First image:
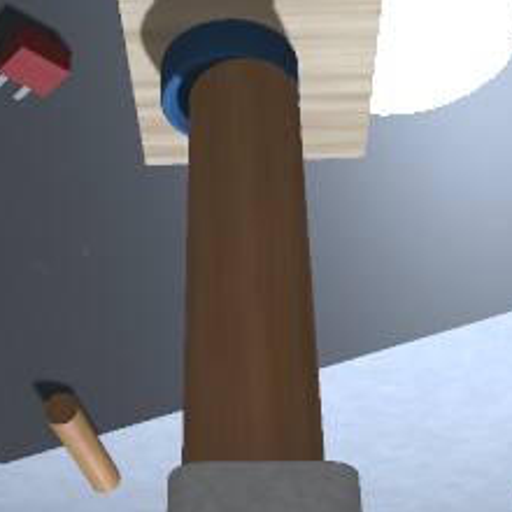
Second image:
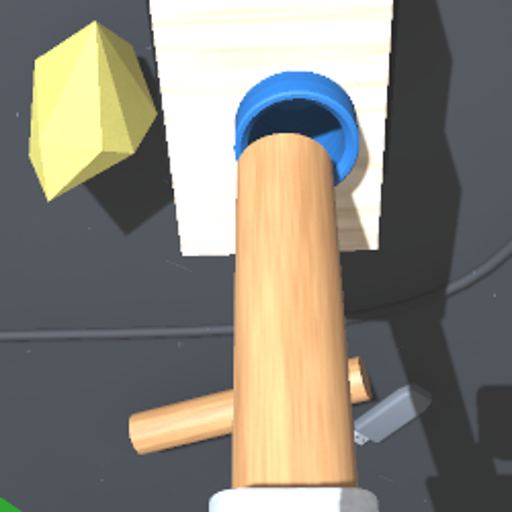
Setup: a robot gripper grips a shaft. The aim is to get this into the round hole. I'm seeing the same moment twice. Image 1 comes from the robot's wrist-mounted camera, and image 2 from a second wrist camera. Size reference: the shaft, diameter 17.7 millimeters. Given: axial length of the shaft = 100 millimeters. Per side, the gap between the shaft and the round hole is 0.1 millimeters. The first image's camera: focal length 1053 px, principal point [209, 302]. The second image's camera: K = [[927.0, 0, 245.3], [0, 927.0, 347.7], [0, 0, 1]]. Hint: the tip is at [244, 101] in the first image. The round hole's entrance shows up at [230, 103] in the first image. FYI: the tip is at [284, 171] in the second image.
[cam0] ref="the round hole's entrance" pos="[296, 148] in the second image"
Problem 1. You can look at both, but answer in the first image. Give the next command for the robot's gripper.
Tilt the shaft's rear end 7° away from the camera, pivoting on its tip. Shift the shaft 2.3 mm left and 3.2 mm away from the camera. Then slide it straight in.
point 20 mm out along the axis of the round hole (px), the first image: [232, 202]
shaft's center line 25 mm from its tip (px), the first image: [247, 216]
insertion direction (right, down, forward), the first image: [-0.01, -0.86, 0.50]
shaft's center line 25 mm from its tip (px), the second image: [287, 272]
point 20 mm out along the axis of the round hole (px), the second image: [299, 215]
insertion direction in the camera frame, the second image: [0.01, -0.71, 0.70]
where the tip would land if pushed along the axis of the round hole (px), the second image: [284, 163]
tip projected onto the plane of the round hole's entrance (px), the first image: [243, 90]
